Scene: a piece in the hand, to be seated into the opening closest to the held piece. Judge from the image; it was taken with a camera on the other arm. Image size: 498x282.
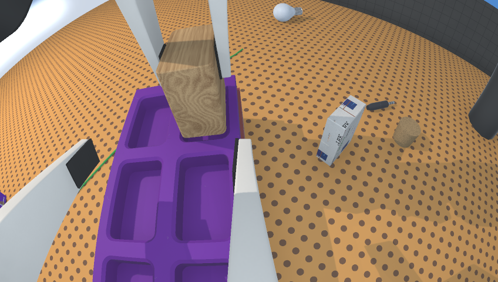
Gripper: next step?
It's lined up and straight, so push it straight in.
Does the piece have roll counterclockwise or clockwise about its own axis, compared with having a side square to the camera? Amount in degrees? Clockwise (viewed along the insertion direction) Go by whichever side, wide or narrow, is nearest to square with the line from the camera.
clockwise, 13 deg
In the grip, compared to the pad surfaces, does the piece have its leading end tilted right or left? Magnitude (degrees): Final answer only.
0 deg
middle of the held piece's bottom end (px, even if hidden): (205, 108)
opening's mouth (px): (205, 109)
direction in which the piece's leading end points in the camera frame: [0.06, 0.61, 0.79]
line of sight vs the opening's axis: 47 deg
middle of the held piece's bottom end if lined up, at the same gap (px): (205, 108)
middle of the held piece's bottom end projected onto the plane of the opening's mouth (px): (205, 109)
